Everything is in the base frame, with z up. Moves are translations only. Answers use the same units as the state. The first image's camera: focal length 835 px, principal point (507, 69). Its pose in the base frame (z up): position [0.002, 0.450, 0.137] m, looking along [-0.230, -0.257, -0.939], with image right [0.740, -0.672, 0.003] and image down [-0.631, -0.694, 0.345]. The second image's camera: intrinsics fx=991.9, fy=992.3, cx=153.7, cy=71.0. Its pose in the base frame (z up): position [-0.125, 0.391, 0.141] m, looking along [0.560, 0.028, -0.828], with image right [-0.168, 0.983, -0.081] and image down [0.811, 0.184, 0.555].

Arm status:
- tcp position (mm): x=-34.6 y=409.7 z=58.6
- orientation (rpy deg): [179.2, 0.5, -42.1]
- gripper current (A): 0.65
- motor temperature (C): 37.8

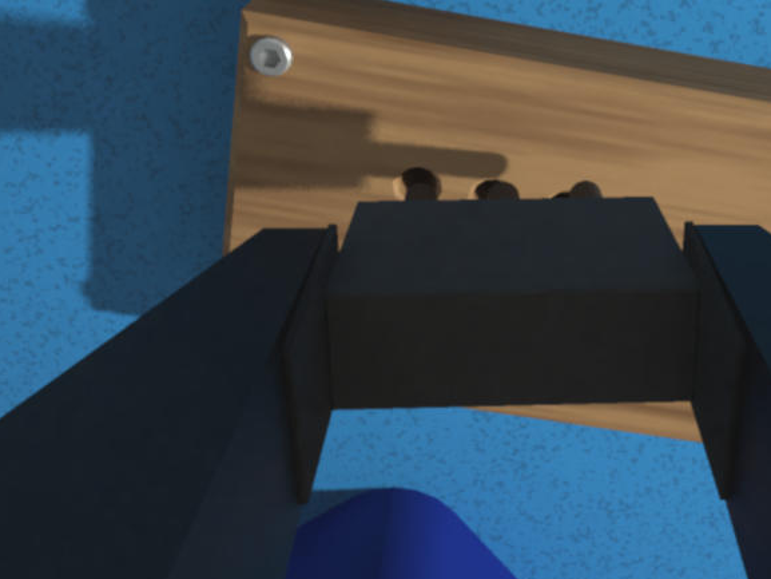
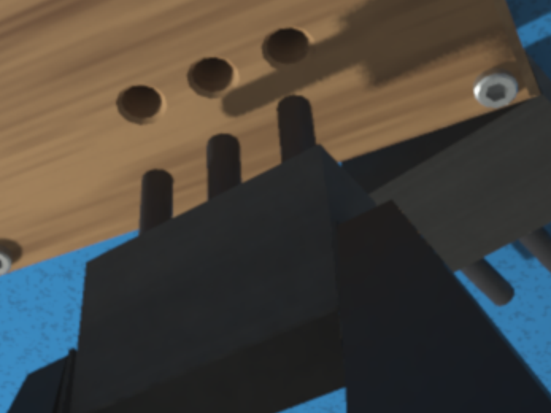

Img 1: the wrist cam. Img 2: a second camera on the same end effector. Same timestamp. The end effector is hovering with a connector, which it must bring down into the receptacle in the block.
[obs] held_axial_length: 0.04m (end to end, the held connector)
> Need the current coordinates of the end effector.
x=-34.6 y=409.7 z=58.6
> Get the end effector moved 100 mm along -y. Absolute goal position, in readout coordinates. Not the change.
x=-34.6 y=309.7 z=58.6
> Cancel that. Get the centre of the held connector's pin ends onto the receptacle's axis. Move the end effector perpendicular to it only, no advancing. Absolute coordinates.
x=-39.6 y=406.9 z=58.6
